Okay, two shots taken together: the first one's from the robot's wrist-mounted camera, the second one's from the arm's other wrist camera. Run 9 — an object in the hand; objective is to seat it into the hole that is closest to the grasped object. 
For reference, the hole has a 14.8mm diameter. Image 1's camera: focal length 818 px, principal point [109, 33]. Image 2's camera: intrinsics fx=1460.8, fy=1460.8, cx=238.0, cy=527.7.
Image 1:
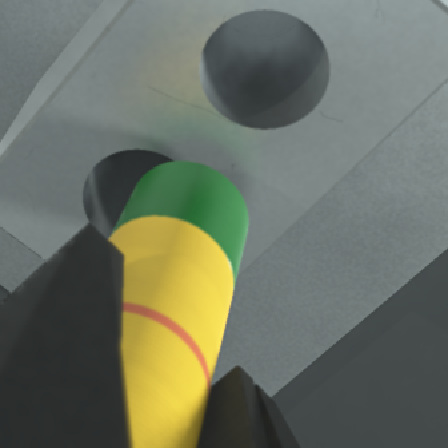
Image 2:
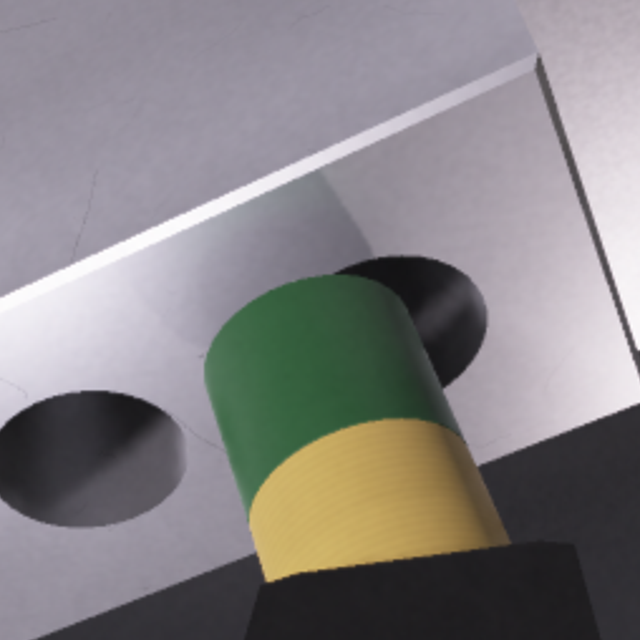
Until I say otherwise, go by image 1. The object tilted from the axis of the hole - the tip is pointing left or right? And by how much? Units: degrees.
Right, 7°
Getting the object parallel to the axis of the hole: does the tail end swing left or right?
Right
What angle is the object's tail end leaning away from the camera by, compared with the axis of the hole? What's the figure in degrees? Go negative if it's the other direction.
+1
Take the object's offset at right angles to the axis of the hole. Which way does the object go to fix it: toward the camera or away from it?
Away from the camera, 1.7 mm.
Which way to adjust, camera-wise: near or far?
Far.
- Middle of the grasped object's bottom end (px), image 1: [189, 213]
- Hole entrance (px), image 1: [140, 202]
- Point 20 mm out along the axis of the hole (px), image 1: [115, 305]
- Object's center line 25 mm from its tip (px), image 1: [137, 354]
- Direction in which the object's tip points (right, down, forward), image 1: [0.28, -0.32, 0.90]
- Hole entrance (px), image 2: [382, 339]
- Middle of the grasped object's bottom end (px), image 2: [306, 351]
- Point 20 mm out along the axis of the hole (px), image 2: [447, 563]
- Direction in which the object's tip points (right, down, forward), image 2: [-0.24, -0.78, 0.58]
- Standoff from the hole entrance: 2.8 mm
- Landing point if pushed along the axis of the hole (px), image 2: [299, 322]
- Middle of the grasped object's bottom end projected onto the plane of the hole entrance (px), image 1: [190, 200]
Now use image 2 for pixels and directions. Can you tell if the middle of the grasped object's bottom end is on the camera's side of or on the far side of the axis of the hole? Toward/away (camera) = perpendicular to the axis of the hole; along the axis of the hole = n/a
Camera's side
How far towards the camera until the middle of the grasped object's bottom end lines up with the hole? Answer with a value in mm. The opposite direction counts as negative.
-3.6
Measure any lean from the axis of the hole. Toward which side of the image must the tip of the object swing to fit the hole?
Right
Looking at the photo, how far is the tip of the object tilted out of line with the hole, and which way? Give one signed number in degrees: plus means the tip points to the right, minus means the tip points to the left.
-5°
